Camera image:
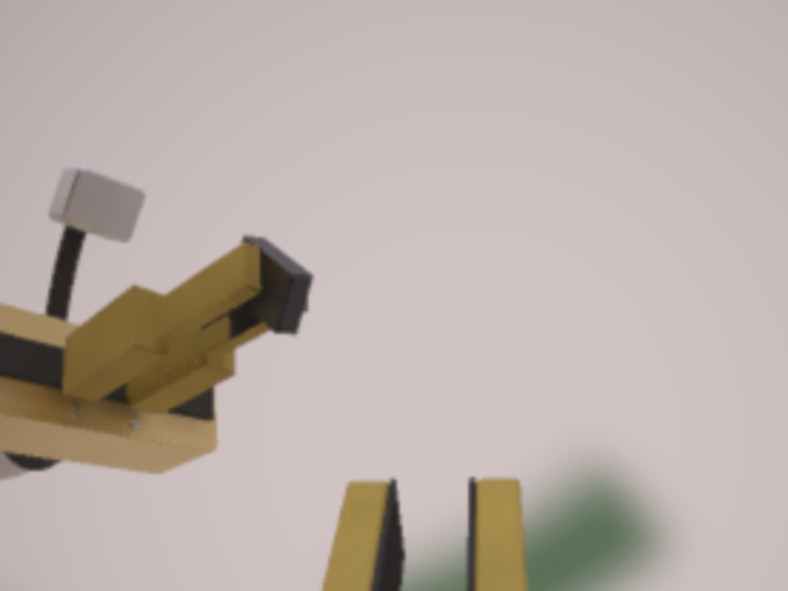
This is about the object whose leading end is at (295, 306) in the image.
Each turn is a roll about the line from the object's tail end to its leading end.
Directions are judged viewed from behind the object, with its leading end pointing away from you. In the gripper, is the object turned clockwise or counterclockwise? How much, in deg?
clockwise, 16°
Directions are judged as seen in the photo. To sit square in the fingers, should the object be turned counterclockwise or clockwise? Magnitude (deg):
clockwise, 16°
